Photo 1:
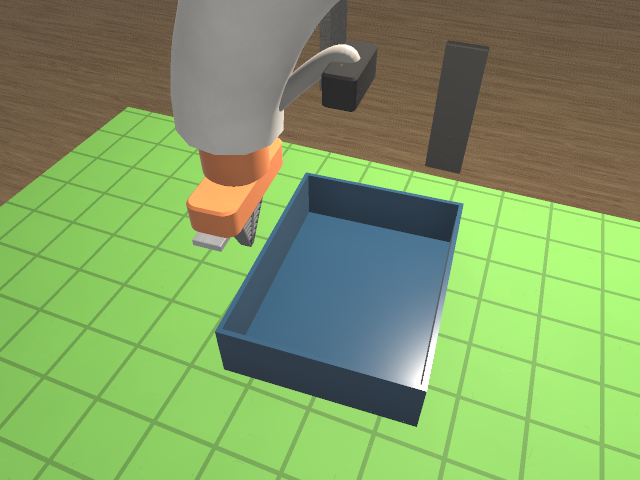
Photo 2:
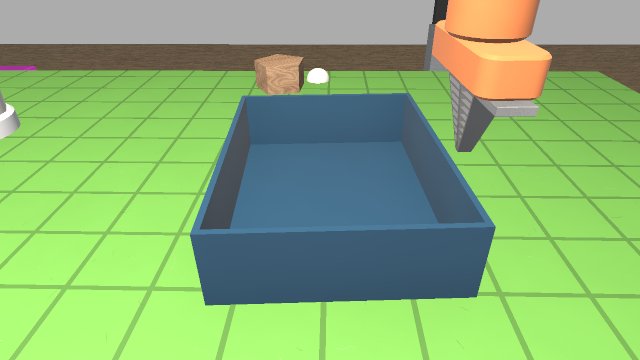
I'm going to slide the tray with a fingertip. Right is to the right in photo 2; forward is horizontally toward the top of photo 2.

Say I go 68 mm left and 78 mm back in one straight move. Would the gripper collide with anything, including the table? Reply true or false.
true
